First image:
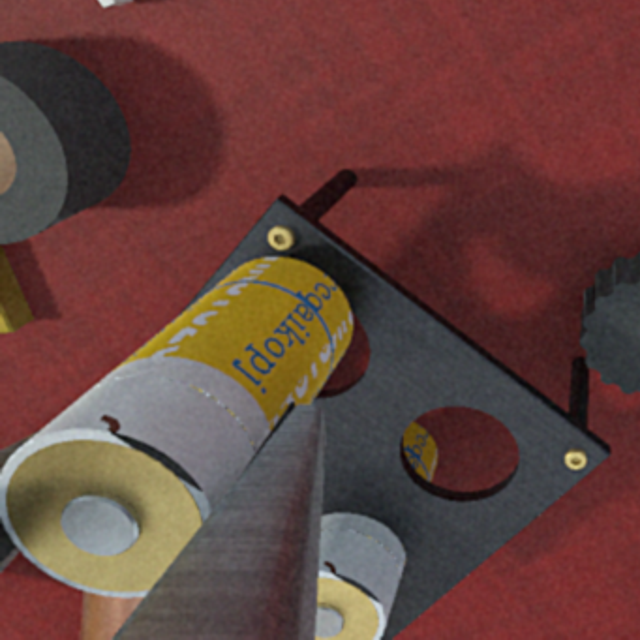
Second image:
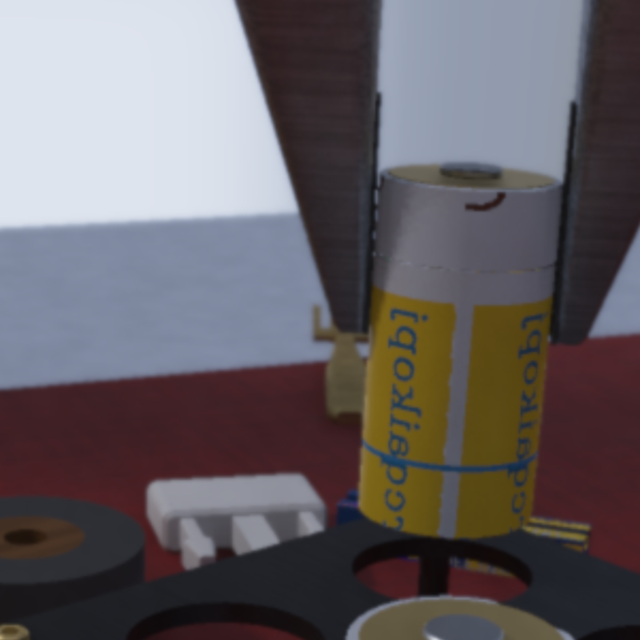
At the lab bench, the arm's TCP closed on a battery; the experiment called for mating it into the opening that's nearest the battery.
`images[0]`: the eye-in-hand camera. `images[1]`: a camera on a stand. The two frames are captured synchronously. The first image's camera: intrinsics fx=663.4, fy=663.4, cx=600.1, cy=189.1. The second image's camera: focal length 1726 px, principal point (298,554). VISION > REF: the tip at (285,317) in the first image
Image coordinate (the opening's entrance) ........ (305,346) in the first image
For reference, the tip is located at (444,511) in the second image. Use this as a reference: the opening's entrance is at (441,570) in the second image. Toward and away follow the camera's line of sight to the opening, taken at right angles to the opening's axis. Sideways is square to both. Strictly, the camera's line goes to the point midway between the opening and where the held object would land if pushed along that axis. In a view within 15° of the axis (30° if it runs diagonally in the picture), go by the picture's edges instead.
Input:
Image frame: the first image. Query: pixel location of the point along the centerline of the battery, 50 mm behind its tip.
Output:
(105,519)
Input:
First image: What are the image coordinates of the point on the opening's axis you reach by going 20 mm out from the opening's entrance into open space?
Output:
(259,409)
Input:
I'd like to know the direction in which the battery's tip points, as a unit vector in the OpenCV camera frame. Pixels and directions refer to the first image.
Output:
[-0.01, -0.31, 0.95]
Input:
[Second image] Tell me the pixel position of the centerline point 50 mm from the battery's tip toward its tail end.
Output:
(470,175)
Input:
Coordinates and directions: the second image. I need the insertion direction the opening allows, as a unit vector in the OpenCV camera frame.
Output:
[-0.03, 0.93, 0.37]
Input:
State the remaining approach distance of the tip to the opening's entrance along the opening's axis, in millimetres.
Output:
5.5 mm
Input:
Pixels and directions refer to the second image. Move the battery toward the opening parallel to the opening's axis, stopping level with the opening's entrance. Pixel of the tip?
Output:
(441,545)
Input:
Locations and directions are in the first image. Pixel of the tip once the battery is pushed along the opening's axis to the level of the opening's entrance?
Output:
(298,303)
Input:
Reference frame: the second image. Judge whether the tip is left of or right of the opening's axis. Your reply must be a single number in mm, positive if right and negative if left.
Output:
-0.3
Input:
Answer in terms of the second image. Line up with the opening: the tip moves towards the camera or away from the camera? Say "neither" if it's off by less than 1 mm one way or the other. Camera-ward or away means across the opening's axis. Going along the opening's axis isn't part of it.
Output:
towards
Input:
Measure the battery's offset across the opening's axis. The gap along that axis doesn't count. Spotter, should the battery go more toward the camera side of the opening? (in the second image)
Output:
Yes
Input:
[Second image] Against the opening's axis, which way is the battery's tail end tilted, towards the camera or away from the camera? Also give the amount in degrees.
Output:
away, 2 degrees
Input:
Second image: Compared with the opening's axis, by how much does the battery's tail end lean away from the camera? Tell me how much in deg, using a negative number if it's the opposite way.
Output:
2
